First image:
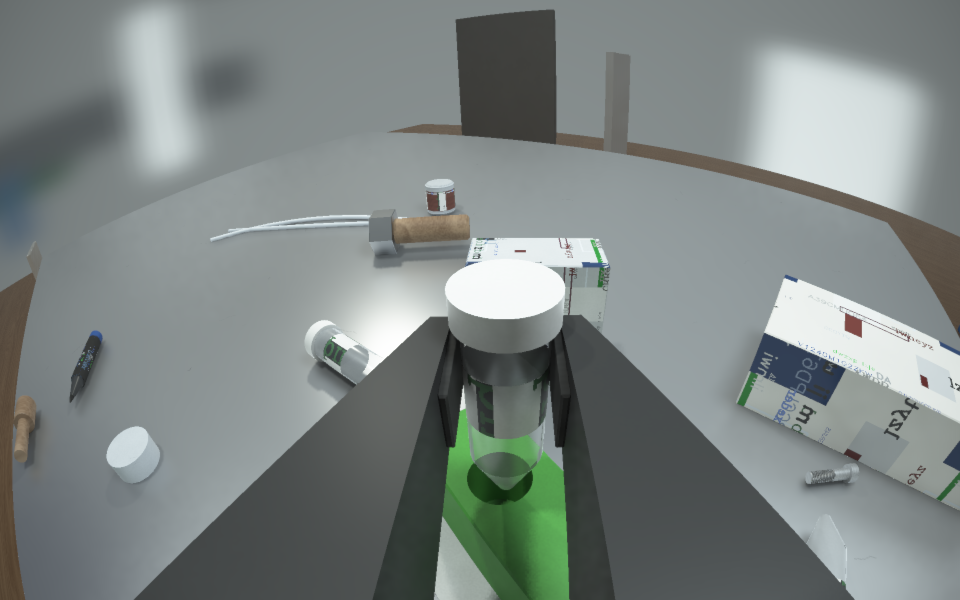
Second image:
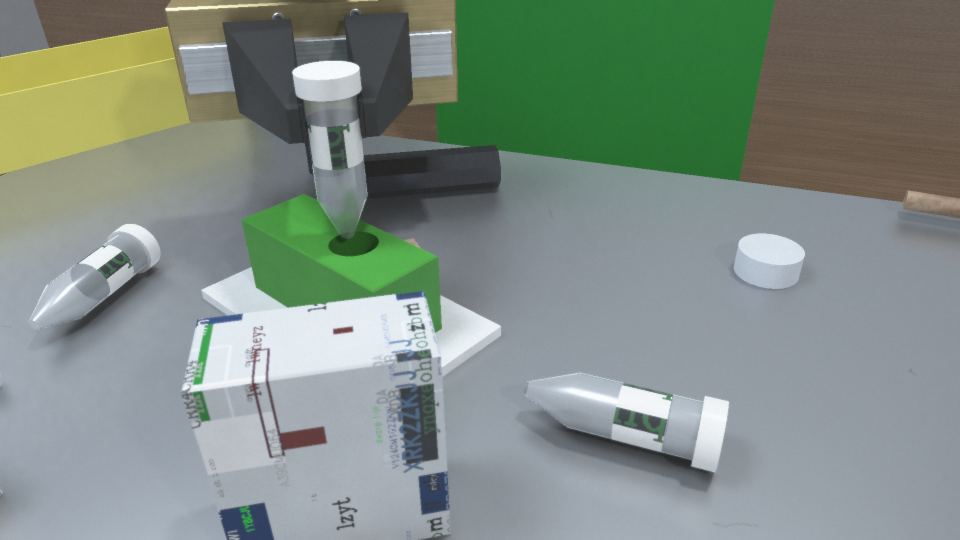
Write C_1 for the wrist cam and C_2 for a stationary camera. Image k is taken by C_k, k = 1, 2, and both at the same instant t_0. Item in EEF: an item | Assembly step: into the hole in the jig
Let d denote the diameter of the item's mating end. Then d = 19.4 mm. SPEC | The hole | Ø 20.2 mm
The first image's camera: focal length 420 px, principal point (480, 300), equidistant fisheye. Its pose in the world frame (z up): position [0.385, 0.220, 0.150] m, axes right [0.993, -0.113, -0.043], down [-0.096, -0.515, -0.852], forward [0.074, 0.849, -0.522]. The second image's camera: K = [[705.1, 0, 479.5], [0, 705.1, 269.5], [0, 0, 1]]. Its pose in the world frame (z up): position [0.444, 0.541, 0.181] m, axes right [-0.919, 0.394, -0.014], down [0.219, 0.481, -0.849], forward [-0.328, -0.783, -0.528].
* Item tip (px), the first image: (506, 483)
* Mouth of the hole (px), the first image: (499, 477)
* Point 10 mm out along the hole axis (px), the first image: (499, 458)
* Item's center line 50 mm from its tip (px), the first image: (505, 354)
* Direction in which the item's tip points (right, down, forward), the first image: [0.04, 0.85, 0.52]
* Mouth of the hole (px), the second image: (353, 243)
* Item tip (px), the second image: (347, 235)
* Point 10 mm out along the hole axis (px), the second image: (350, 221)
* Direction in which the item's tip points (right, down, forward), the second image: [0.01, 0.85, 0.53]
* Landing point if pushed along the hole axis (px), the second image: (348, 239)
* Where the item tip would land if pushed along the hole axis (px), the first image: (506, 486)
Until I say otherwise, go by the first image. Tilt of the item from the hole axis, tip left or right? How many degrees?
0.0°
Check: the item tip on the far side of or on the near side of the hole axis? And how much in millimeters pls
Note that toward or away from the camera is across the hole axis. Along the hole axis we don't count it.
Near side, 3.6 mm
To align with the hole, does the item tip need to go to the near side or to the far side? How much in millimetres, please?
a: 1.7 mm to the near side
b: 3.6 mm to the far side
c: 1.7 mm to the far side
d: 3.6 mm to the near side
b
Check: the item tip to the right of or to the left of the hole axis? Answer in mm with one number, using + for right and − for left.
+1.9
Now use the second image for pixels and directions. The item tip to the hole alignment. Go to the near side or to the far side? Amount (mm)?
Near side, 3.5 mm
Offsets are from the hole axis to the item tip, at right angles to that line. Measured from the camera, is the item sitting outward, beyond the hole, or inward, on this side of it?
Outward
